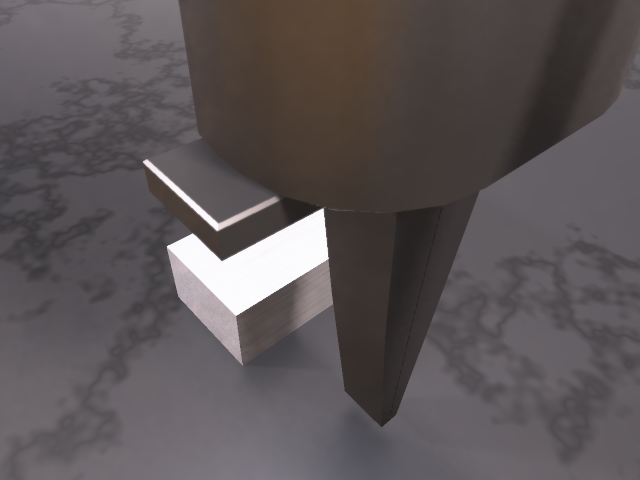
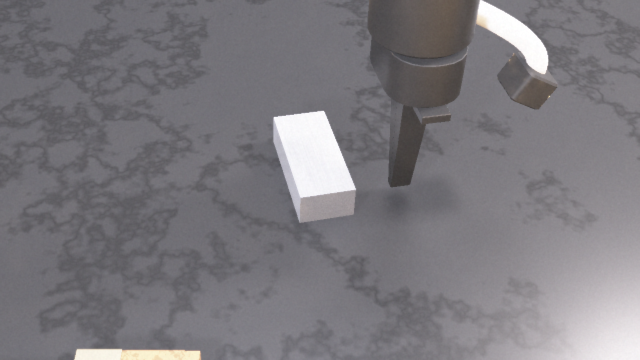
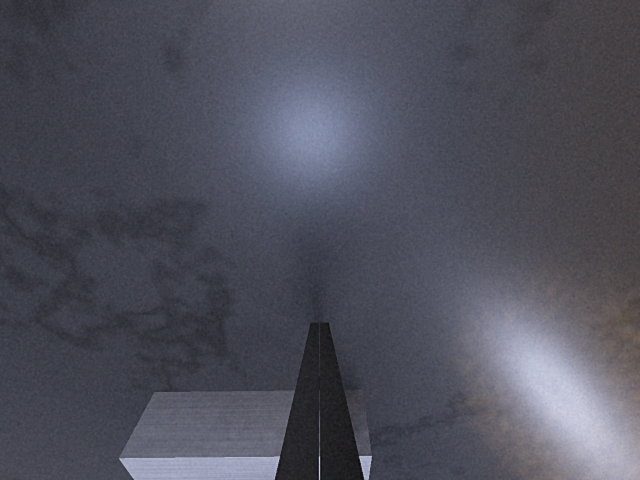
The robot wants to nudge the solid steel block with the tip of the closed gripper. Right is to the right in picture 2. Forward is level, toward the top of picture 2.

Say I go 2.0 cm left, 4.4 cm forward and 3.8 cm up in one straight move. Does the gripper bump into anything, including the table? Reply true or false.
false
